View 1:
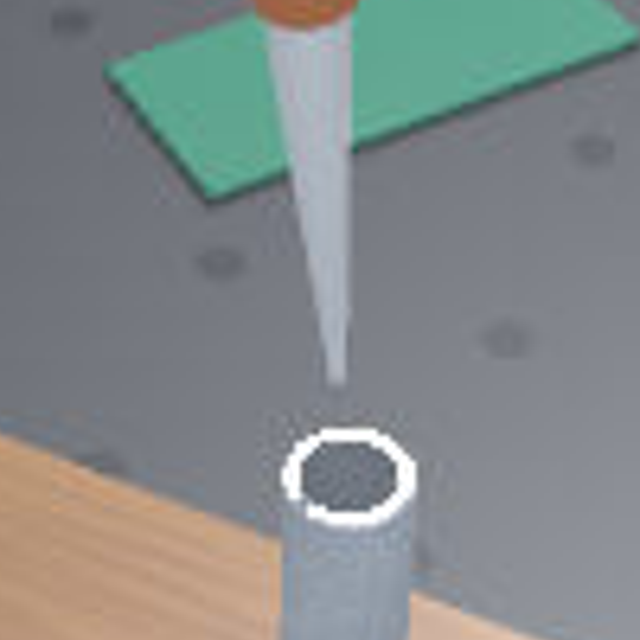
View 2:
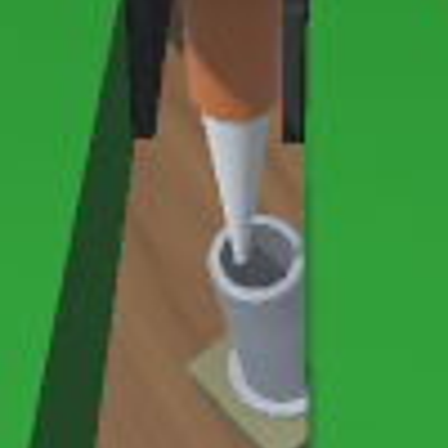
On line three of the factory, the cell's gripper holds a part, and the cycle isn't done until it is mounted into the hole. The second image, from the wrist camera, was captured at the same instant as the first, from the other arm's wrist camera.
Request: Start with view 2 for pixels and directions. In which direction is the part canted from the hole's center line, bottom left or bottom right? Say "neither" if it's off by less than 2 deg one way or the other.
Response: Left
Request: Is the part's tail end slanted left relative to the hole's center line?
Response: No
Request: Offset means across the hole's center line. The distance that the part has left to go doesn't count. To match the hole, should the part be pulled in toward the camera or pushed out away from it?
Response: Pushed out
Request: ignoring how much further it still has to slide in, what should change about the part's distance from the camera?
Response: make it farther
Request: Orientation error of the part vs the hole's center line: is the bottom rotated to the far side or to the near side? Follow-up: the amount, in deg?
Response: 1 deg to the far side
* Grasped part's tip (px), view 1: [338, 378]
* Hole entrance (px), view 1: [349, 475]
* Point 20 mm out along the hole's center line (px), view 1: [354, 316]
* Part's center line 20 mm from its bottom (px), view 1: [324, 216]
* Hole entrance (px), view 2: [256, 256]
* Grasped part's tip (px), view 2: [241, 258]
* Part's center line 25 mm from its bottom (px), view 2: [238, 170]
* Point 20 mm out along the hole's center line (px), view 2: [241, 190]
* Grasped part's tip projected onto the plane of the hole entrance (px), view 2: [248, 284]
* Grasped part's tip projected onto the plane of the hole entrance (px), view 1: [336, 443]
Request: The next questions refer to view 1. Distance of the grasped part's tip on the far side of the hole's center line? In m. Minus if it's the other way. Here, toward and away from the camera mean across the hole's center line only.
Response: 0.0038
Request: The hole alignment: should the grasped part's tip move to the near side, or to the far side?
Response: Near side
